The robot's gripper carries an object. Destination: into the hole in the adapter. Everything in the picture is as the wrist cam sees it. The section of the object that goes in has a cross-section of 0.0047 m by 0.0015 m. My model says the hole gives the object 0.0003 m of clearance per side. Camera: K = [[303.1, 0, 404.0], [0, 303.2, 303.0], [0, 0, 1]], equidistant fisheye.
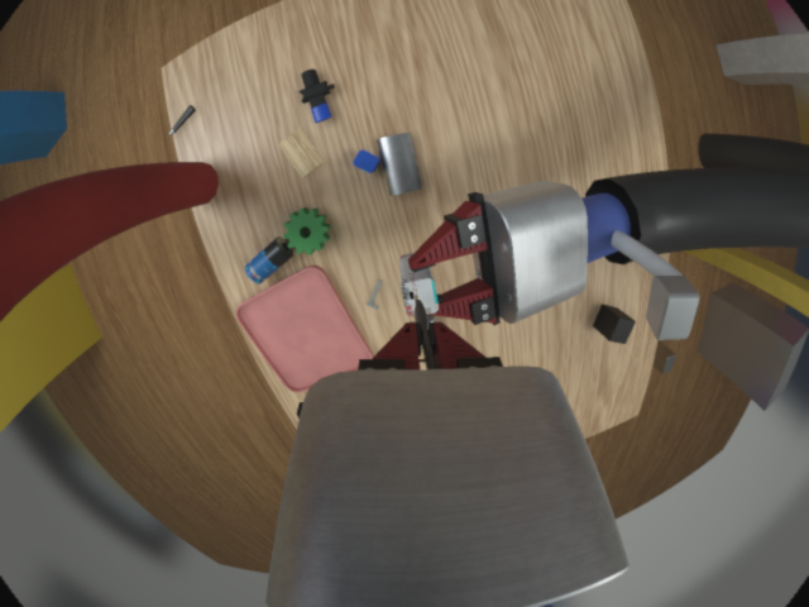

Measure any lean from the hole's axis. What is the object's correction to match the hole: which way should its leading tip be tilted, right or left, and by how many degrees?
Right, 2 degrees
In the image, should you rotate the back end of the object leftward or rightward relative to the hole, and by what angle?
Leftward, 2°
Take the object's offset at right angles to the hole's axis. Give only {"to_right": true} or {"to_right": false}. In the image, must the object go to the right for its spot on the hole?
{"to_right": false}
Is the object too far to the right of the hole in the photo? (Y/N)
Y
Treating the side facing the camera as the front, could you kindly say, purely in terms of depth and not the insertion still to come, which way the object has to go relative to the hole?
Toward the back
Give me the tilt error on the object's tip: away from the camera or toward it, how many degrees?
Toward the camera, 4°
